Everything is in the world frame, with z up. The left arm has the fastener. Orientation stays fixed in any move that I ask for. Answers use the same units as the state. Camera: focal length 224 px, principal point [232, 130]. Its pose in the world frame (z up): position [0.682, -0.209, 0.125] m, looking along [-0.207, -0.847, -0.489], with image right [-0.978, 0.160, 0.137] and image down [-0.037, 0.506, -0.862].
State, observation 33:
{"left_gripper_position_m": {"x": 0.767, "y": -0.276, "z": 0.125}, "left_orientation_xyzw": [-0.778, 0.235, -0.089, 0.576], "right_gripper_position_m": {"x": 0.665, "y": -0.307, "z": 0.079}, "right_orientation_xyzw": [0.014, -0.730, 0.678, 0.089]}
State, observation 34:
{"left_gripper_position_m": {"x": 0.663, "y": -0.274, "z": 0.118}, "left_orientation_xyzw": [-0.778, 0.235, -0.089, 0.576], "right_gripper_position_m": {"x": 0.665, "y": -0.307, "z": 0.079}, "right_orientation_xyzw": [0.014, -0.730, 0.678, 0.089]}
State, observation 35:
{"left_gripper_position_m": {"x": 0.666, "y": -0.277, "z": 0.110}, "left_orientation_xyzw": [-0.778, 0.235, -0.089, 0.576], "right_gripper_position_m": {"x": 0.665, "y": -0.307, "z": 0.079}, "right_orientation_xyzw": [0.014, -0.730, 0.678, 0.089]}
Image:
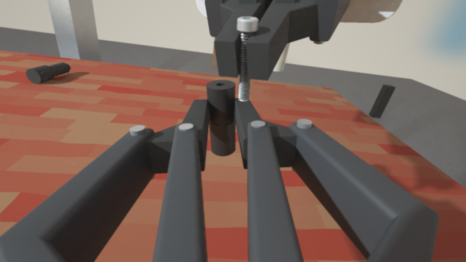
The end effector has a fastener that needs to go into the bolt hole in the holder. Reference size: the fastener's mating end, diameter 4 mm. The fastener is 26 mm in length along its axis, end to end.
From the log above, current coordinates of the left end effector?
{"x": 0.666, "y": -0.277, "z": 0.110}
